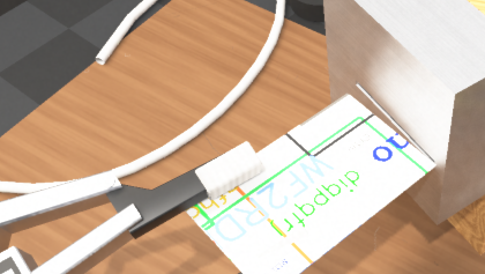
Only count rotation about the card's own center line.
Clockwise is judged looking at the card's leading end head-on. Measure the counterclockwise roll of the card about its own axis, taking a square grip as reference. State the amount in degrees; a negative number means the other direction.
-22.6

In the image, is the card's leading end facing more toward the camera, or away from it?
away

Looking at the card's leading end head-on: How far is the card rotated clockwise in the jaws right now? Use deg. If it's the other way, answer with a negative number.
22.6

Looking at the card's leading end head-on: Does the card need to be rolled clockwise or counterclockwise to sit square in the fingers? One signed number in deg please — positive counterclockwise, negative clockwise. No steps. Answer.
22.6

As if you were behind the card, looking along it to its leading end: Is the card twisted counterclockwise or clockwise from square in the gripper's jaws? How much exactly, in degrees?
22.6° counterclockwise
